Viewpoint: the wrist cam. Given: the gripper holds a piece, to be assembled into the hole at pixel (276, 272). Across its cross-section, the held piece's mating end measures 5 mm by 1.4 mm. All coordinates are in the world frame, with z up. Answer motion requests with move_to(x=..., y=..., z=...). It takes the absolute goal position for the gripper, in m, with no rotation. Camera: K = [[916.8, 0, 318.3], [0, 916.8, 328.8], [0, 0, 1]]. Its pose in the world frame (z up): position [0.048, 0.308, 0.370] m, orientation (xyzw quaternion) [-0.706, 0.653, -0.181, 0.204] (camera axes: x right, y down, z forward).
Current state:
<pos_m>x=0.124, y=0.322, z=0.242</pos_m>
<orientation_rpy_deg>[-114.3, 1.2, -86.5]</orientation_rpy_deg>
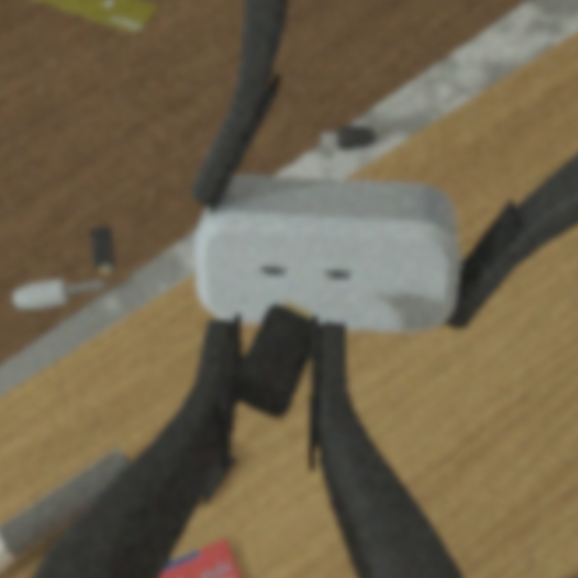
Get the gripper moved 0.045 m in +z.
move_to(x=0.124, y=0.322, z=0.287)
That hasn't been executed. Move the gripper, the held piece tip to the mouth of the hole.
move_to(x=0.134, y=0.327, z=0.238)
